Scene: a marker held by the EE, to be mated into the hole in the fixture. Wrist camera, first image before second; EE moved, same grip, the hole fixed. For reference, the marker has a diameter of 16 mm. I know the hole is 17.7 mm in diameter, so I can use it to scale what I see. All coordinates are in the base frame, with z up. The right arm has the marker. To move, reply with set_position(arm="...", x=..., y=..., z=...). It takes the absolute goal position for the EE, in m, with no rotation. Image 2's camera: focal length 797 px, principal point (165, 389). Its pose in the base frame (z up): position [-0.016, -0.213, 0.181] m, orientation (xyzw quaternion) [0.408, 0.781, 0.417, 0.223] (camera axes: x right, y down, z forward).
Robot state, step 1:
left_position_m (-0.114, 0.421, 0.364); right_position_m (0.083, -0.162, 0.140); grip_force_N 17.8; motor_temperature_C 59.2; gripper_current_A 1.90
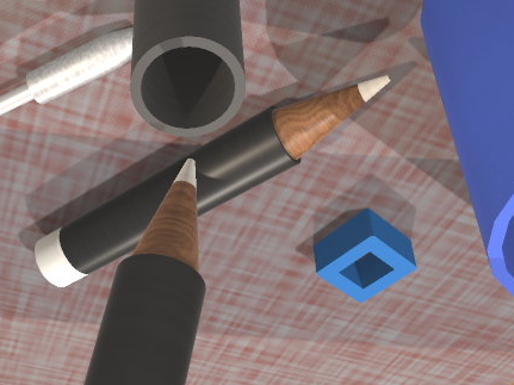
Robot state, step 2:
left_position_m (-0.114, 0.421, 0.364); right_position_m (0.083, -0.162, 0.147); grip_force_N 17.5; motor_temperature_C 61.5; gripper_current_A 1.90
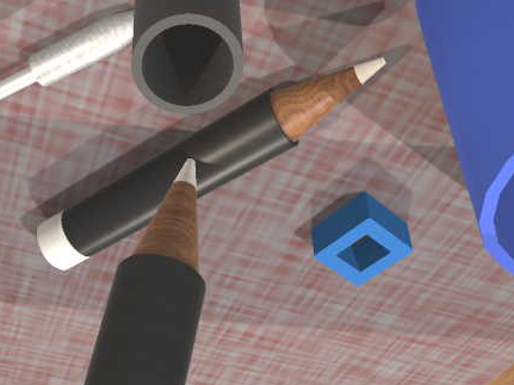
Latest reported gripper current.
1.90 A
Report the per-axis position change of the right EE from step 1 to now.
(0.000, 0.000, 0.007)
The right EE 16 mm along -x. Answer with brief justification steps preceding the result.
Now at (0.083, -0.162, 0.147)
Move by (-0.016, 0.000, 0.000)
x: 0.083 - 0.016 = 0.067
y: -0.162 + 0.000 = -0.162
z: 0.147 + 0.000 = 0.147
Final answer: set_position(arm="right", x=0.067, y=-0.162, z=0.147)
